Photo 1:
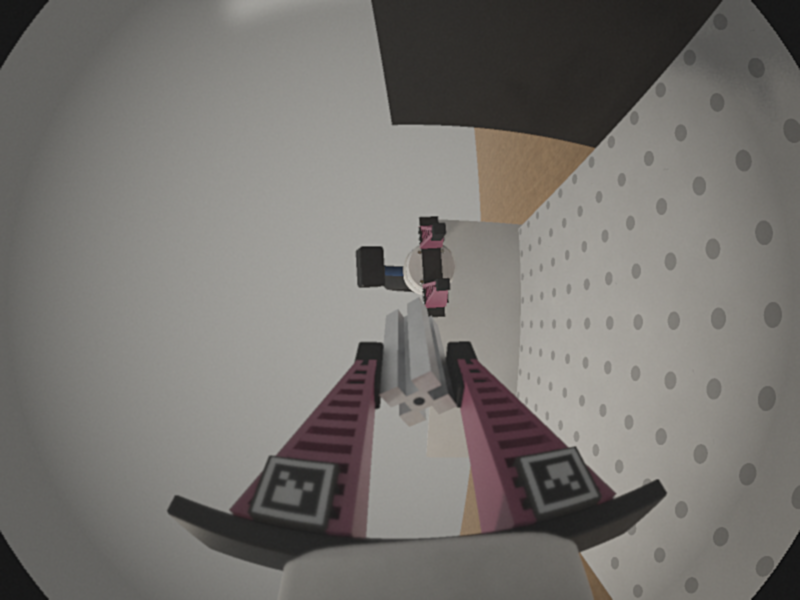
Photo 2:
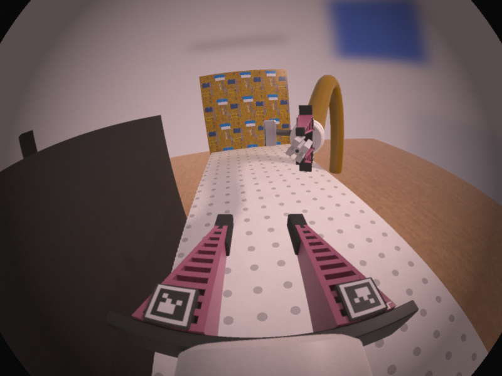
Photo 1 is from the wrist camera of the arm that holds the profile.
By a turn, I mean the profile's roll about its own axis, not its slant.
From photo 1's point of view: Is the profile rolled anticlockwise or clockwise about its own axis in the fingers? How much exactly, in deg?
Anticlockwise, 32°
